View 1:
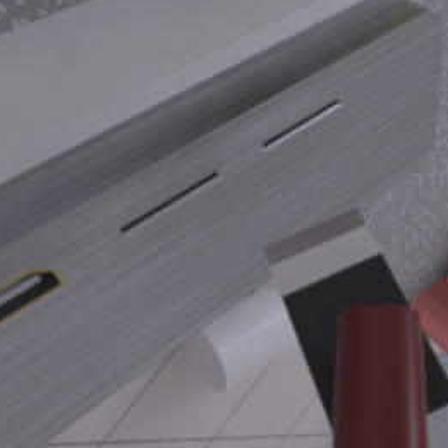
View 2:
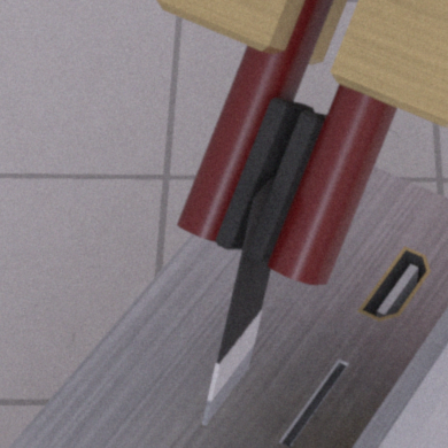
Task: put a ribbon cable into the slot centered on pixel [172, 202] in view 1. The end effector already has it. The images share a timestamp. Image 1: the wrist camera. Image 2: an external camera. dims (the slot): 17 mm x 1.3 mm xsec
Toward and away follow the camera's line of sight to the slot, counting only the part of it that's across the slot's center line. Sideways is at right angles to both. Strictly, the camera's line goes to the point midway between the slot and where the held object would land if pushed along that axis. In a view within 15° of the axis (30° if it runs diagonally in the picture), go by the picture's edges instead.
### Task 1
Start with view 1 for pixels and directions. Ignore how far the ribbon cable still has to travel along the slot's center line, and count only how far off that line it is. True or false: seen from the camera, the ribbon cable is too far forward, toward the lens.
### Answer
False

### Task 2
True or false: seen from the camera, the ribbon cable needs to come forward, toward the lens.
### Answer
True

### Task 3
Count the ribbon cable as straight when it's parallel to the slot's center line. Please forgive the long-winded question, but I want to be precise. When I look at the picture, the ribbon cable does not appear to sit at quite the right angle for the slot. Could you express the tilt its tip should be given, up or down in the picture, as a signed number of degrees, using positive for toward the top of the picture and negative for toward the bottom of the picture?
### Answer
-20°

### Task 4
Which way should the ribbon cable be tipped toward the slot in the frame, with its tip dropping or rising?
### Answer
dropping

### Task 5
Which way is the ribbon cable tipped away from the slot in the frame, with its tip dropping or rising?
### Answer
rising

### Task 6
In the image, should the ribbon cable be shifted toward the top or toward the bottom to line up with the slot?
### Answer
Toward the bottom

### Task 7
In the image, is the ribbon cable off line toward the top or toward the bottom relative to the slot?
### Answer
Toward the top

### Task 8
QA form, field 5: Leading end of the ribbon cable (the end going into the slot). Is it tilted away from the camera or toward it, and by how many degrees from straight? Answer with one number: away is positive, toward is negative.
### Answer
9°

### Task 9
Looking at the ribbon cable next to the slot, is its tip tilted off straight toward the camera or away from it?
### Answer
Its tip is tilted off away from the camera.

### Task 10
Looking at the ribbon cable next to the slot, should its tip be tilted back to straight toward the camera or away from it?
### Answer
Its tip should be tilted back toward the camera.

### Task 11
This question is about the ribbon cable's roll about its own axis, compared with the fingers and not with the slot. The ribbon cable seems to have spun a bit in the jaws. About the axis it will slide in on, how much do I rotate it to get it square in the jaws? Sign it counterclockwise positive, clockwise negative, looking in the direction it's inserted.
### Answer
-9°

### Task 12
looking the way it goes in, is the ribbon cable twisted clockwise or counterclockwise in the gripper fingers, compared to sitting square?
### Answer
counterclockwise

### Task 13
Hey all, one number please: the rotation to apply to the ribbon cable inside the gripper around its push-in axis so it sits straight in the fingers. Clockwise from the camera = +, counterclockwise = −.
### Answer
9°

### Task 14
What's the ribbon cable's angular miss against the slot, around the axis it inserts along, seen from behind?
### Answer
9 degrees counterclockwise
